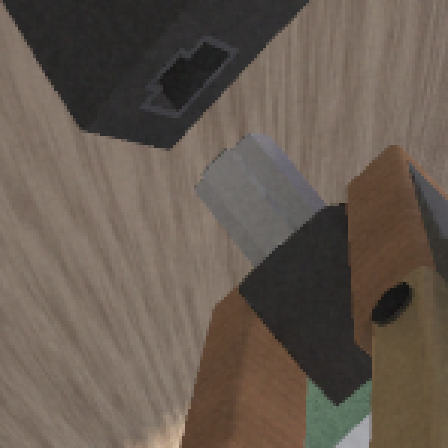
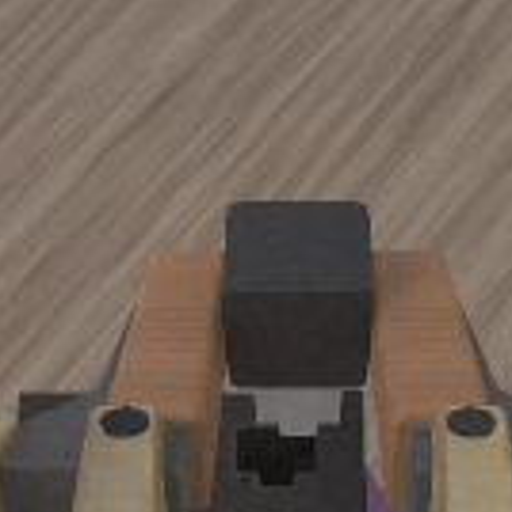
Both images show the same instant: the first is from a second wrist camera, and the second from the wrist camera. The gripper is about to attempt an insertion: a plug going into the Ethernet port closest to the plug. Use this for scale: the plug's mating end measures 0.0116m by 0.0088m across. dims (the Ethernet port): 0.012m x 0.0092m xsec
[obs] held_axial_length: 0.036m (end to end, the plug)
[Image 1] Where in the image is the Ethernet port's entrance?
[190, 78]
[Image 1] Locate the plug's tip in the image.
[230, 160]
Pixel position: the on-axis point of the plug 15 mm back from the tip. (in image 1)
[296, 242]
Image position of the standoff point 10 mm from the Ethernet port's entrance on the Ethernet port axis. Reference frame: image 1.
[227, 126]
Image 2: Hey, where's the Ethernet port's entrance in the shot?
[275, 450]
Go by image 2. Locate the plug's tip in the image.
[298, 402]
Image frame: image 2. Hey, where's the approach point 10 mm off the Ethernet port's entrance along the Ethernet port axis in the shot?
[272, 428]
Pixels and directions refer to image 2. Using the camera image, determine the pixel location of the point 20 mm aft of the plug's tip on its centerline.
[298, 323]
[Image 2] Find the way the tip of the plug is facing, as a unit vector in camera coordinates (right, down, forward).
[0.00, 0.59, 0.81]
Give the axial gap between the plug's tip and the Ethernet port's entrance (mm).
12
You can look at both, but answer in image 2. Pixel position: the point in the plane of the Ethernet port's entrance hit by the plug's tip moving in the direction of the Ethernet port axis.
[300, 430]
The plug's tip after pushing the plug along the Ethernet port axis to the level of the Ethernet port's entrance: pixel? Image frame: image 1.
[185, 101]
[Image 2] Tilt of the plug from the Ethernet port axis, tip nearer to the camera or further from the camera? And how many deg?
9 degrees nearer
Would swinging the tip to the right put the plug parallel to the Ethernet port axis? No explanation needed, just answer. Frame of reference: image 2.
Yes
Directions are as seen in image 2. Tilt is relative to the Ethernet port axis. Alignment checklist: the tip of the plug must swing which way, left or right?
right
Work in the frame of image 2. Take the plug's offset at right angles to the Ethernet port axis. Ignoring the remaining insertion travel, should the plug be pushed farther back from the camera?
No.
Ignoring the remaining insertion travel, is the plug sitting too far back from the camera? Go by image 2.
Yes.
